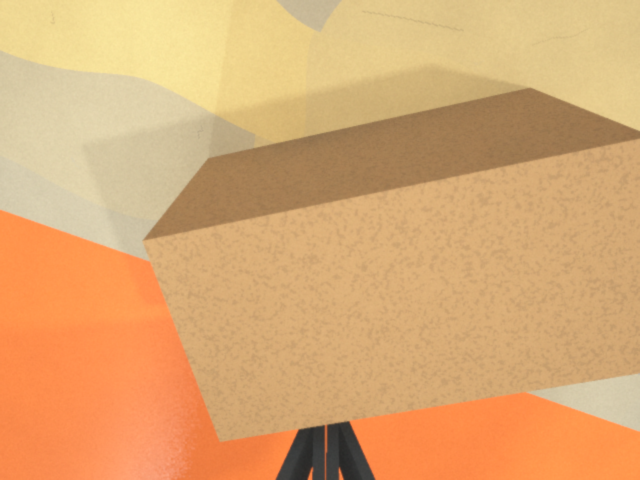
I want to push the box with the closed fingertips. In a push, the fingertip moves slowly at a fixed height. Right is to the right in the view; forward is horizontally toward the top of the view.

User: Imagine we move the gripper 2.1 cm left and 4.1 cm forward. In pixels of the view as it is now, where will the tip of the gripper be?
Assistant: [222, 274]

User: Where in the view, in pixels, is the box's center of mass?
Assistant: [390, 247]

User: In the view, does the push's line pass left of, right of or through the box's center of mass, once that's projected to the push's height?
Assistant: Left of it

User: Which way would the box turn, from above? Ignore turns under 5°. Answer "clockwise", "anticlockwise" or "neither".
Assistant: clockwise
